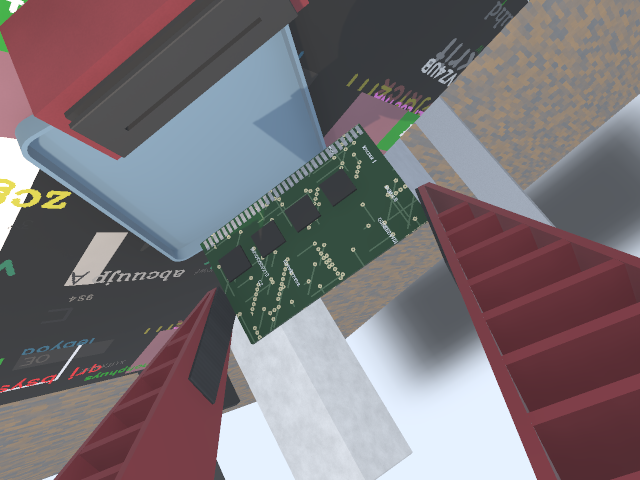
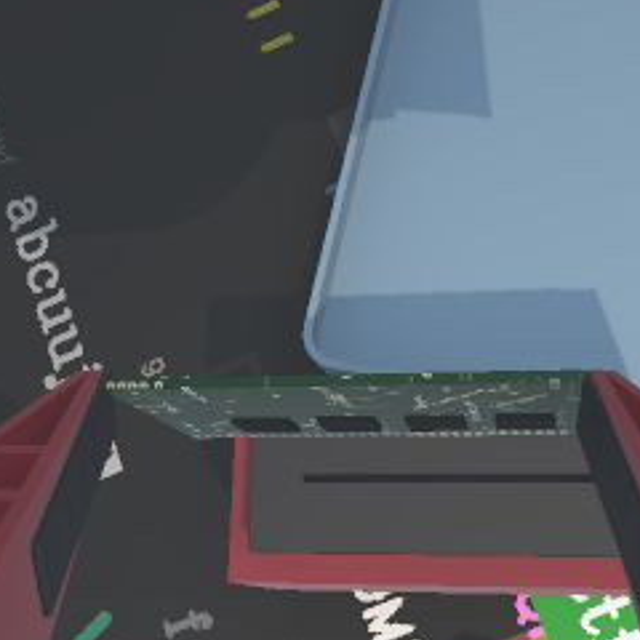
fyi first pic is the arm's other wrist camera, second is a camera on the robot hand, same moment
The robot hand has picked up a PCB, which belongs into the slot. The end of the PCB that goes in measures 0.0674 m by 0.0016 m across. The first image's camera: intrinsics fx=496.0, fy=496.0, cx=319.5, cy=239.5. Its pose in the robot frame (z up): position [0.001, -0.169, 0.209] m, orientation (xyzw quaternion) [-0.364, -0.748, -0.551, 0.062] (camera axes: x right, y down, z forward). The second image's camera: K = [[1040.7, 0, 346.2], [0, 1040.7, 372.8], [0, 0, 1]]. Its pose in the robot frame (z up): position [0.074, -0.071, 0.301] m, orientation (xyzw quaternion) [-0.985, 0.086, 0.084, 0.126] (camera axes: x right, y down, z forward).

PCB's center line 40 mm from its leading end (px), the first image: (338, 283)
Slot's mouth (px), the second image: (445, 478)
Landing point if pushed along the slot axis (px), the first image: (202, 65)
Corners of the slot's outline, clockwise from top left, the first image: (125, 127), (257, 18), (260, 21), (129, 130)
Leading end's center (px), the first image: (277, 185)
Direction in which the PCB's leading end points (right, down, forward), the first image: [-0.49, -0.78, 0.38]
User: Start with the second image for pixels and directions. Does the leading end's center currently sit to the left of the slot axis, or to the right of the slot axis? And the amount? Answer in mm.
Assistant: Left, 5.8 mm
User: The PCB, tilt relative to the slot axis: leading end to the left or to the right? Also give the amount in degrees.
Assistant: 0°
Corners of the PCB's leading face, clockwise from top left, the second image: (201, 429), (567, 425), (567, 434), (200, 438)
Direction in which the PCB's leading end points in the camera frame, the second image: [0.19, 0.23, 0.95]
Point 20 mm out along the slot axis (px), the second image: (436, 465)
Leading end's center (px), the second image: (378, 432)
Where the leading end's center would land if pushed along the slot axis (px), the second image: (420, 480)
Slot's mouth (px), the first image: (191, 75)
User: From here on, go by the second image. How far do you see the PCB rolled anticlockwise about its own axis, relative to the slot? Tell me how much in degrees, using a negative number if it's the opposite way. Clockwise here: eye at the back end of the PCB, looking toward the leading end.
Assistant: 0
